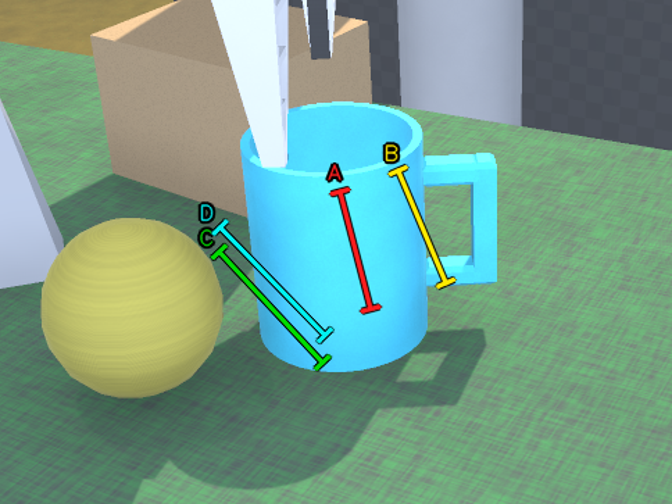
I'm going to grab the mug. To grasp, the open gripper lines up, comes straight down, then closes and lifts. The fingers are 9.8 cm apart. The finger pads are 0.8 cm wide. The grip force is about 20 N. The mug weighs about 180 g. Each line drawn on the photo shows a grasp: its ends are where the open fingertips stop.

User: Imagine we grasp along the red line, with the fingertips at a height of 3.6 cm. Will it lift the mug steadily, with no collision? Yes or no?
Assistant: Yes
